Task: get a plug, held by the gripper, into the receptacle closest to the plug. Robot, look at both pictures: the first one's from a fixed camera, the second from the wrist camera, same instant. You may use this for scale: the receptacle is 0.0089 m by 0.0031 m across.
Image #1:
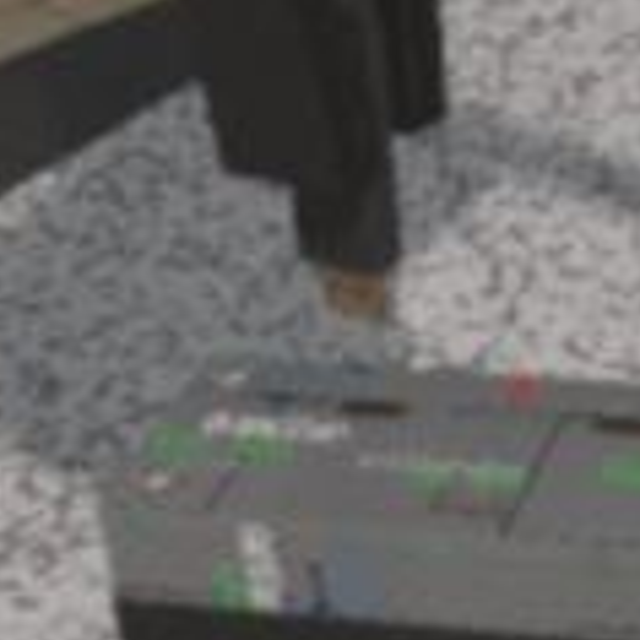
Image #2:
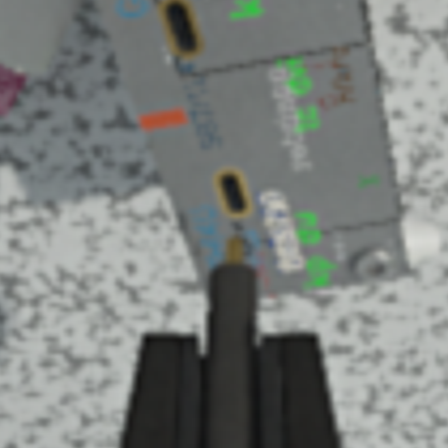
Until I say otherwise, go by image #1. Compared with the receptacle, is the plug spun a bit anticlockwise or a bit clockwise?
clockwise

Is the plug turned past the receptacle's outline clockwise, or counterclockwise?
clockwise

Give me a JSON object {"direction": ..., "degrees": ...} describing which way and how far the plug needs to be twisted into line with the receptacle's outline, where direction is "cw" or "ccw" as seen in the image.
{"direction": "ccw", "degrees": 12.9}
